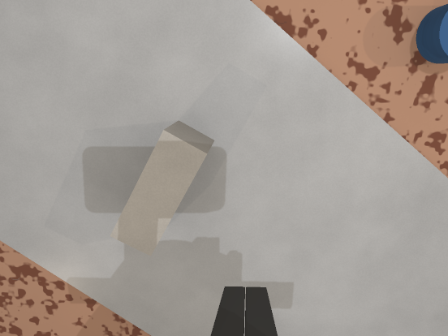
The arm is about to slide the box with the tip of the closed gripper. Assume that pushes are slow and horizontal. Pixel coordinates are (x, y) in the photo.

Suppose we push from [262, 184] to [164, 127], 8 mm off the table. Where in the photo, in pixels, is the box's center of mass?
[165, 185]

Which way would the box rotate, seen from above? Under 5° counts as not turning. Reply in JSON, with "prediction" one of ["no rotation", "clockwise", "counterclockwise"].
{"prediction": "counterclockwise"}
